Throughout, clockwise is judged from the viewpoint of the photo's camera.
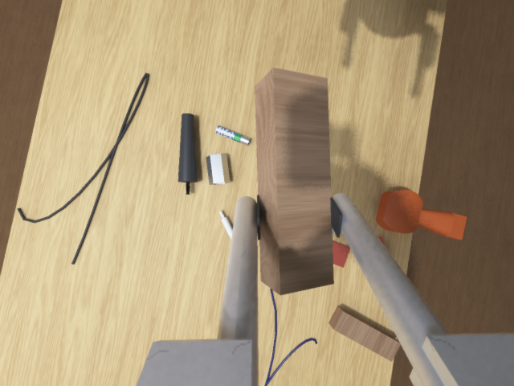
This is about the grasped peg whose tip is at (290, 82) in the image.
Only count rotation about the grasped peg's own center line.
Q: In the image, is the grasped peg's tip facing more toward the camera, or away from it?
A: Away
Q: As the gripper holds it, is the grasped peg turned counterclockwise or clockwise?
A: Clockwise
